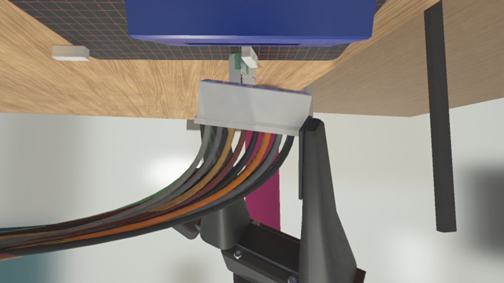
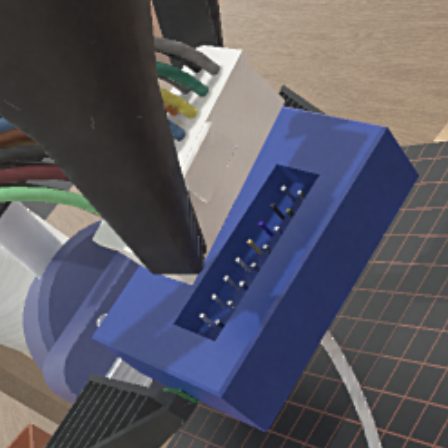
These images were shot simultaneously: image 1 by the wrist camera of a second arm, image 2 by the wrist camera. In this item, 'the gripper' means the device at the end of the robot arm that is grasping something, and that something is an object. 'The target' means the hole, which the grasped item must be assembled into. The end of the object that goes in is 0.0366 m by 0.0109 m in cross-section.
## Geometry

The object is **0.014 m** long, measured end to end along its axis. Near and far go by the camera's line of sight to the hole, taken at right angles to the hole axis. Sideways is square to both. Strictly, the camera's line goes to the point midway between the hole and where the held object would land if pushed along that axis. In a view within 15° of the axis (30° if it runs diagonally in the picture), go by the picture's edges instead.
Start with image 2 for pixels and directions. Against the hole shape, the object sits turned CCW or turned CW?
CCW
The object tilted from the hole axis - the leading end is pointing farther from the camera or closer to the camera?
farther
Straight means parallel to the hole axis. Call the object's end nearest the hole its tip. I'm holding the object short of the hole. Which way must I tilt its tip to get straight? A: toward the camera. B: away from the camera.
A
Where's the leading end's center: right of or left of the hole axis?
right
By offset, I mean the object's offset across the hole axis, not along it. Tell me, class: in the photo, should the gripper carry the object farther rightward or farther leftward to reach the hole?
It should carry it farther leftward.
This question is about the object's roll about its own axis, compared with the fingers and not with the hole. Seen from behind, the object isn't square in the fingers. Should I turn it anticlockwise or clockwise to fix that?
anticlockwise
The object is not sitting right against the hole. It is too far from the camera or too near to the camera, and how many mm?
Too far from the camera, by 2 mm.
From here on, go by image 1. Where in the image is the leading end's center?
(256, 86)
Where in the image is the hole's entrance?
(243, 44)
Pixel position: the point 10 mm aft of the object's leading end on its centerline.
(252, 115)
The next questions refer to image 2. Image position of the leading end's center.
(219, 186)
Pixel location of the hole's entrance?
(247, 248)
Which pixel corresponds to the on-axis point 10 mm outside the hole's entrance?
(217, 218)
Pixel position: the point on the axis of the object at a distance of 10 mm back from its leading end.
(183, 157)
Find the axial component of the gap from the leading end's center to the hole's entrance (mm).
14
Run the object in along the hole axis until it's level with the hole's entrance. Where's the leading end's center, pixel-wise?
(258, 229)
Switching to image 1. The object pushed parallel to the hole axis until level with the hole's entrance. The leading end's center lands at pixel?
(256, 44)
